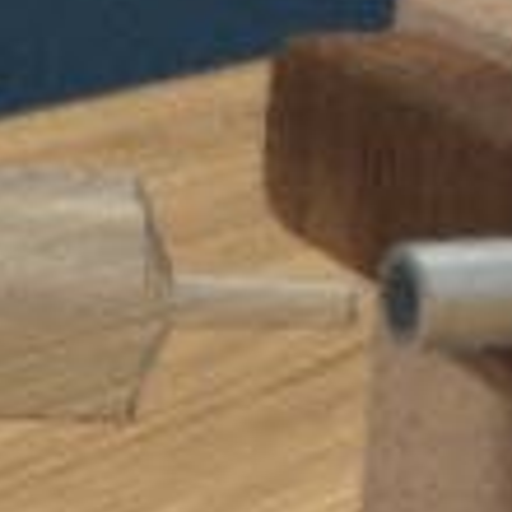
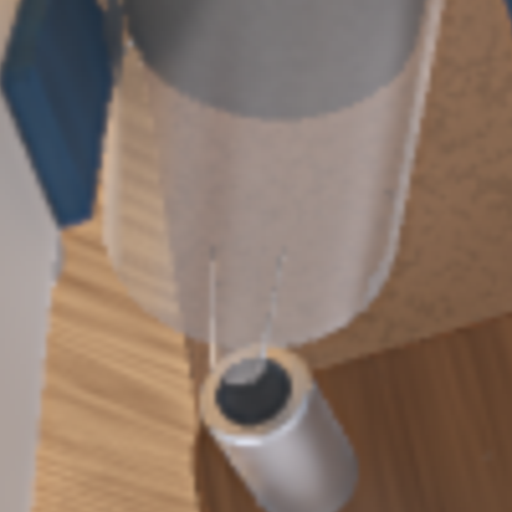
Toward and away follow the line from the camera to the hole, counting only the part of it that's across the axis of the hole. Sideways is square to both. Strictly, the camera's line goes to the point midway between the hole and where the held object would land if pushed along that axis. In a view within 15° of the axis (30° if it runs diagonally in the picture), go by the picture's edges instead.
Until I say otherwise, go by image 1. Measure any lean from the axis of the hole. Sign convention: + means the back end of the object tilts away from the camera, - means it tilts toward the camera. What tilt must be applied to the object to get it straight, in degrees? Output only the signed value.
-18.8
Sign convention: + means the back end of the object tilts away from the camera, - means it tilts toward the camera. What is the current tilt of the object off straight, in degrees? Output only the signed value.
+18.8
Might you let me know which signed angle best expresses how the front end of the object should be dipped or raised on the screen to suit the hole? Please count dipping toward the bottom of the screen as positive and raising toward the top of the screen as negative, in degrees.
-6.2°
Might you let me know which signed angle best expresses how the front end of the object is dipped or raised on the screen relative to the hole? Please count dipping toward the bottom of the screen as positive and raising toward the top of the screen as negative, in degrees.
+6.2°
